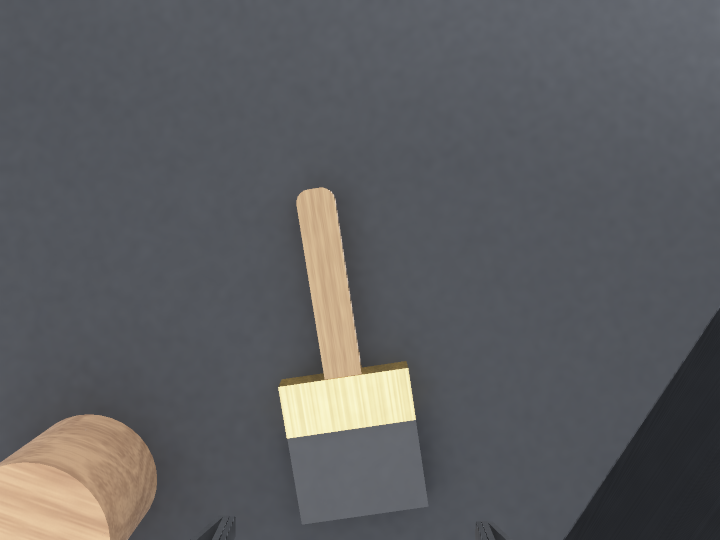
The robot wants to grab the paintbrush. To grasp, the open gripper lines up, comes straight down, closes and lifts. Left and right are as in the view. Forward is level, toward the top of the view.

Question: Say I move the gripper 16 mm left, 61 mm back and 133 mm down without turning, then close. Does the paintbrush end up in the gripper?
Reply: No

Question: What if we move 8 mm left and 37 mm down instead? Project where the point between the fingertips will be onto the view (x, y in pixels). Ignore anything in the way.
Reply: [332, 469]

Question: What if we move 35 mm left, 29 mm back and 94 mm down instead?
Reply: [276, 476]

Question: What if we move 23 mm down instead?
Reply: [355, 489]

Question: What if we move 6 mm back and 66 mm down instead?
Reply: [357, 451]

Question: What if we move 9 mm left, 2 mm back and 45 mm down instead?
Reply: [329, 466]

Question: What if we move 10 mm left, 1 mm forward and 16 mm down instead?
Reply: [321, 496]
